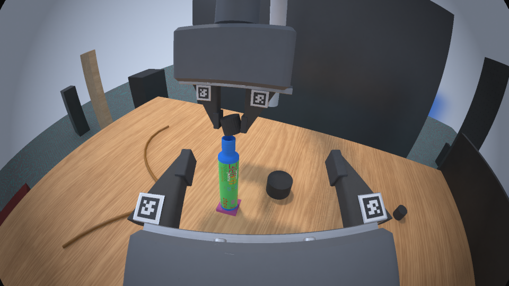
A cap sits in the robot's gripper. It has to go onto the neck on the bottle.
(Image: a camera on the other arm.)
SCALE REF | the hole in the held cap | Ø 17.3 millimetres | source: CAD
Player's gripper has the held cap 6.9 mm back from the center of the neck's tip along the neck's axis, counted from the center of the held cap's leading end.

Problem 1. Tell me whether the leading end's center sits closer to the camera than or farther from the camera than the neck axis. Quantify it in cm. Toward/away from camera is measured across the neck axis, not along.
Hard to tell from this view: probably between 0.00 cm and 1.00 cm farther. I'd look again from closer, or from another side.
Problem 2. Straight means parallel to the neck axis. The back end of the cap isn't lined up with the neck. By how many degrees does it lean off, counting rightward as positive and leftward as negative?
-16°
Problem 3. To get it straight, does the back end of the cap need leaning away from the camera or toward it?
Toward the camera
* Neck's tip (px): (228, 138)
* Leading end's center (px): (233, 132)
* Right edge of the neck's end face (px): (235, 138)
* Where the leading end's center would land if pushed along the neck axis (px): (233, 137)
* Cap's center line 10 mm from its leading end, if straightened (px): (233, 123)
